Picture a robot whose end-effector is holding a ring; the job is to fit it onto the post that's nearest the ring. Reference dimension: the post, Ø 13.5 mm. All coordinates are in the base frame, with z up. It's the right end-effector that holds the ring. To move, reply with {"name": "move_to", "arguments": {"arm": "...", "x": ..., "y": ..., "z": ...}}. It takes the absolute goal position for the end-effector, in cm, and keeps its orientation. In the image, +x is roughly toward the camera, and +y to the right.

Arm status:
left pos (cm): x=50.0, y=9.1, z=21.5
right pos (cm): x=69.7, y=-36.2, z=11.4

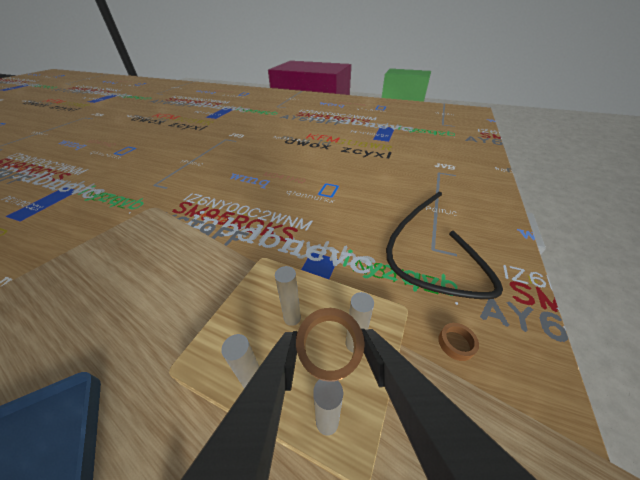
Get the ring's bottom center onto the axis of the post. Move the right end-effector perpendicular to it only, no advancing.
{"name": "move_to", "arguments": {"arm": "right", "x": 70.8, "y": -36.1, "z": 11.4}}
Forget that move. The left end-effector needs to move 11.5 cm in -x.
{"name": "move_to", "arguments": {"arm": "left", "x": 38.5, "y": 9.1, "z": 21.5}}
